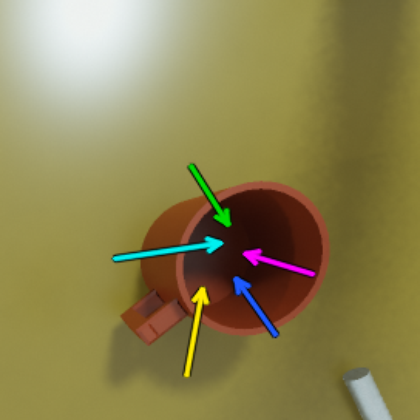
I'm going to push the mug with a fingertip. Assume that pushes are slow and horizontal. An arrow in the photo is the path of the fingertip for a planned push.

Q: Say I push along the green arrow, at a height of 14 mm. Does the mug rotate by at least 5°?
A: Yes.
